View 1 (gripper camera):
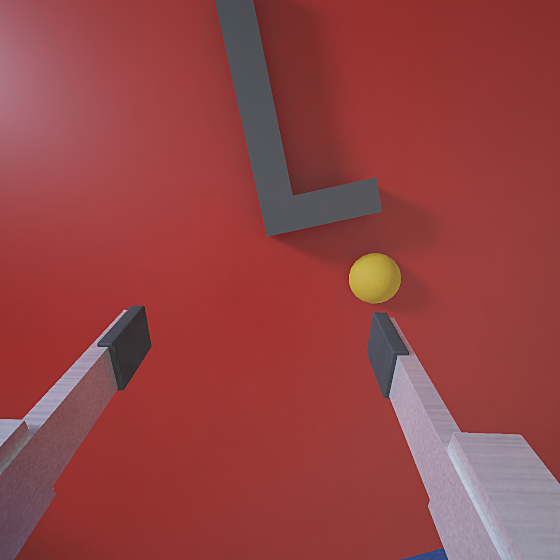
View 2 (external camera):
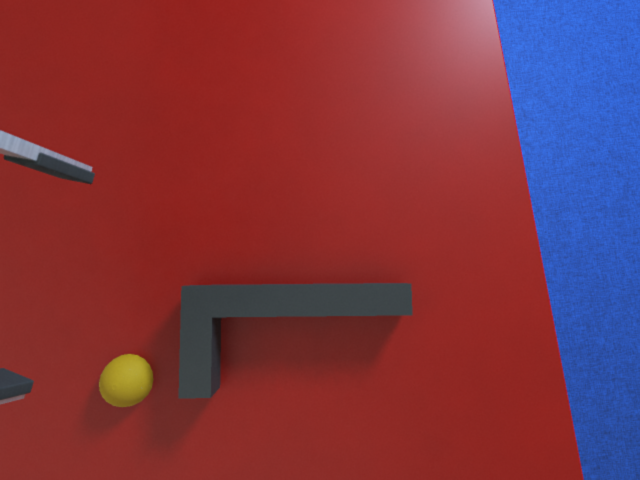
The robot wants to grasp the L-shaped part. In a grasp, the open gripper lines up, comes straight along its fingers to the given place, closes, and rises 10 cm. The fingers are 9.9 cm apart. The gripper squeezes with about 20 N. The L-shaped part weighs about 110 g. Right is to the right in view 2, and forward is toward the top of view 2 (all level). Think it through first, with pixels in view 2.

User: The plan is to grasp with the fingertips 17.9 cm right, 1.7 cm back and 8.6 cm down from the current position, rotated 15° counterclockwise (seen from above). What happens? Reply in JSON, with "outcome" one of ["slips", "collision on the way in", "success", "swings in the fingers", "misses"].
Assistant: Open fingertips: (372, 231) and (379, 367)
Their height above the table: 1.5 cm
Way in: clear.
The fingers overlap it by 1.2 cm from their tips.
Width at the pads: 2.2 cm
Once gripped, the pads press on it head-on.
Weight: about 110 g
Center of mass: (273, 312)
The pads can hold that.
Answer: {"outcome": "success"}
